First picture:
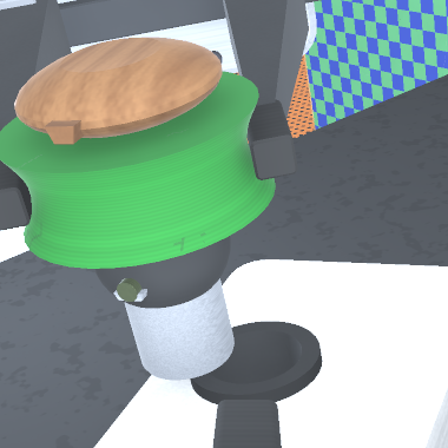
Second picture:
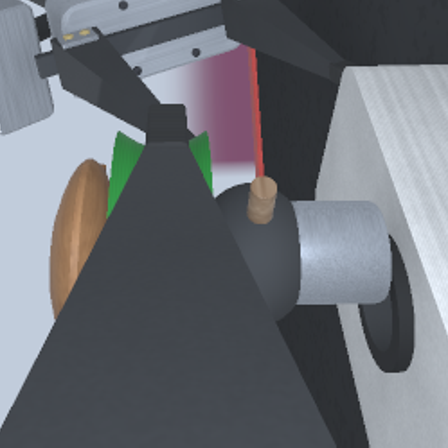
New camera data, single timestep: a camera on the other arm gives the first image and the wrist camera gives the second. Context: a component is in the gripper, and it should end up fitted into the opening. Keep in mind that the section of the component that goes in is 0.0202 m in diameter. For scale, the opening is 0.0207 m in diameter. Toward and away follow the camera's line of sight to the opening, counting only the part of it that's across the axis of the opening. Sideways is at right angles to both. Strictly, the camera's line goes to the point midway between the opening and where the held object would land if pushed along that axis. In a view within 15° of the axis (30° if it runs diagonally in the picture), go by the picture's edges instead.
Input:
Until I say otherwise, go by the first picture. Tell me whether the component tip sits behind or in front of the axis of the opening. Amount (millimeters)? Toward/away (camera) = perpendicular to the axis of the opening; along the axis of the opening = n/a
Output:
Behind, 3.7 mm
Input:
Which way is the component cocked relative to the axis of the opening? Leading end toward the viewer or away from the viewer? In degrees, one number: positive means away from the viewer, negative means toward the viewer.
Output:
+1
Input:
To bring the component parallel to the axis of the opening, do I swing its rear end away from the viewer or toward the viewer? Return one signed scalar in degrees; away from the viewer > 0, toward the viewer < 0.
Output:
+1
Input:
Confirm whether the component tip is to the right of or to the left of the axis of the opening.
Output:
Left
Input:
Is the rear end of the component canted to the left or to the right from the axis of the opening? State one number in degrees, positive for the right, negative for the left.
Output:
-1
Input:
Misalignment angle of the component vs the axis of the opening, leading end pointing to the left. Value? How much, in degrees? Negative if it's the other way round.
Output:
-1
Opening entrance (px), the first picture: (253, 355)
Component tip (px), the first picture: (188, 353)
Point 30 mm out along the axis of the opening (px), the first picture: (229, 229)
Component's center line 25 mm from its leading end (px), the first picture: (162, 251)
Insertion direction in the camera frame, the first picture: [0.13, 0.84, 0.52]
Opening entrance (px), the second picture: (375, 298)
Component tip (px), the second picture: (375, 250)
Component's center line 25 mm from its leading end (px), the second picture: (256, 252)
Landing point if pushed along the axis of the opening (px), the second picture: (383, 250)
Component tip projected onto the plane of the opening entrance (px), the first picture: (190, 360)
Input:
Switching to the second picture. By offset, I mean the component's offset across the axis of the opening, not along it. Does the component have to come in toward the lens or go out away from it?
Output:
out
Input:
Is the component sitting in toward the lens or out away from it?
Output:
in
